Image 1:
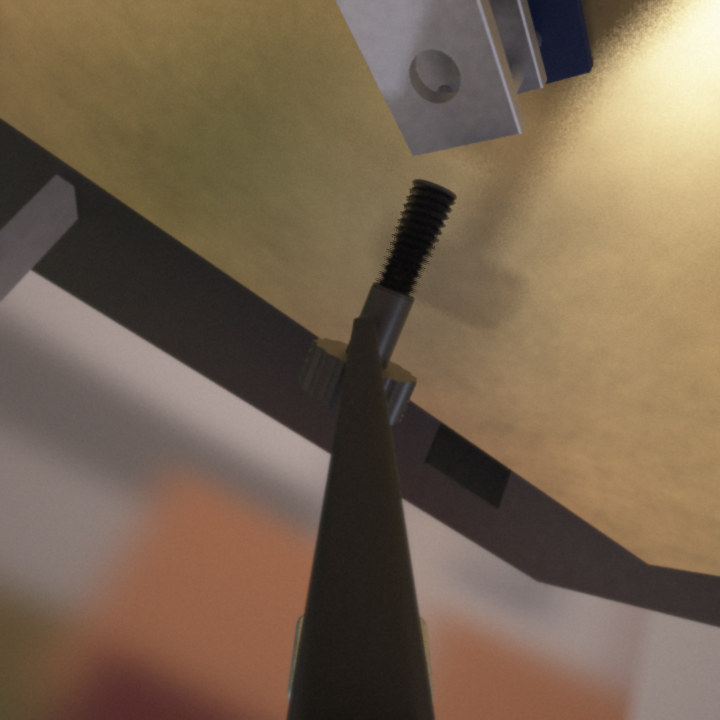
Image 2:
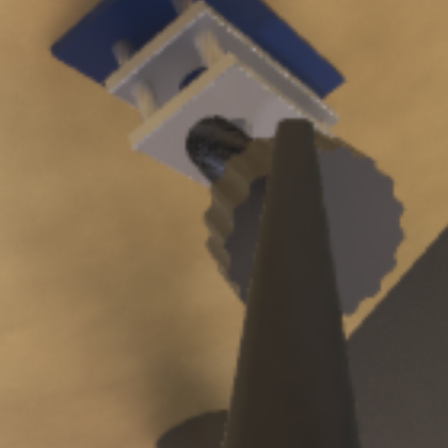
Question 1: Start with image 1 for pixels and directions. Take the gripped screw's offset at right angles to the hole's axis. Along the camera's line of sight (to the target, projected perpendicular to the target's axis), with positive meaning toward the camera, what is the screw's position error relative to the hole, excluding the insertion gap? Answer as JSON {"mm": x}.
{"mm": -14.6}

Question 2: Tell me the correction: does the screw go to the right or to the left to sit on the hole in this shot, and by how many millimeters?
To the left, 13.0 millimeters

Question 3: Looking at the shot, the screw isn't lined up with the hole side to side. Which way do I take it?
Left

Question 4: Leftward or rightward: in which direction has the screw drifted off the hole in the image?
Rightward

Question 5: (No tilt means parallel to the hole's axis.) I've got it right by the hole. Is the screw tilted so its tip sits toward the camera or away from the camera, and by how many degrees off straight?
Tip toward the camera, 33°

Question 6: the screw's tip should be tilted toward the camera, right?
no

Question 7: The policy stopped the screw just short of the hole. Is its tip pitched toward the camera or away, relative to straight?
Its tip is pitched toward the camera.
